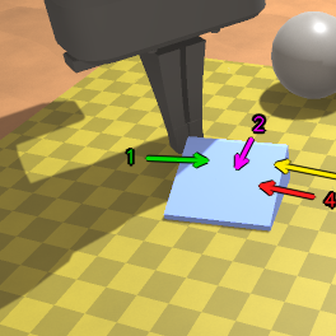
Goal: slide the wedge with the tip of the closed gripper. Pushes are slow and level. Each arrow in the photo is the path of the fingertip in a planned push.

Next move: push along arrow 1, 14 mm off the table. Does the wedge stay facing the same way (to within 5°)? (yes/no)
no
